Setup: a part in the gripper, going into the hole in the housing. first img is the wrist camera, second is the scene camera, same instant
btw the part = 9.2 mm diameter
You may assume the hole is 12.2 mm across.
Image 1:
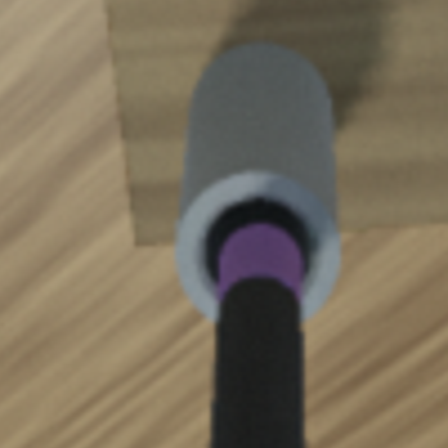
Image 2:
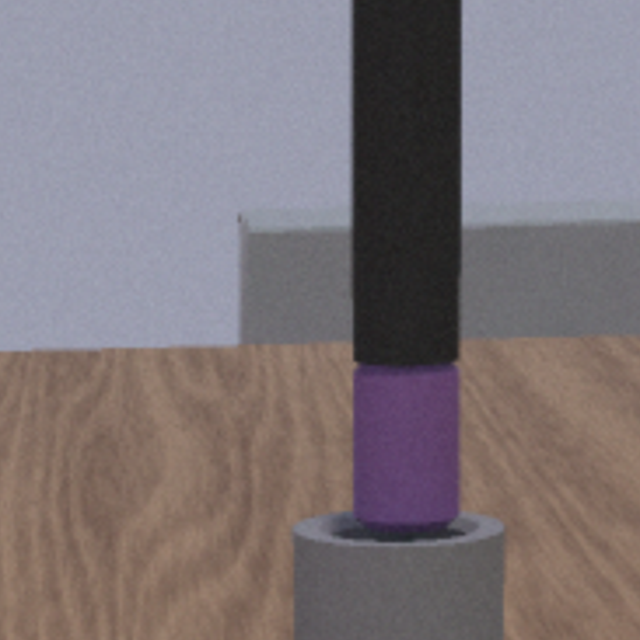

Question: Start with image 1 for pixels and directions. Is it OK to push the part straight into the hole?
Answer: Yes. It's lined up and straight, so guide it straight in.
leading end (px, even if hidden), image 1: [260, 262]
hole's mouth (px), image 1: [257, 256]
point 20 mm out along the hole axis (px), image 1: [256, 334]
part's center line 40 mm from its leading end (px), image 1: [257, 431]
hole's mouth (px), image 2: [398, 527]
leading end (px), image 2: [406, 525]
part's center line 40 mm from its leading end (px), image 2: [406, 53]
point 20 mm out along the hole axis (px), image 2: [398, 295]
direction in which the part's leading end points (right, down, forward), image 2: [0.03, 0.96, 0.28]
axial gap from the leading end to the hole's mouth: 0.2 mm
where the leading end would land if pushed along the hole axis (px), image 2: [406, 527]
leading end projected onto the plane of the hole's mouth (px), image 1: [260, 261]
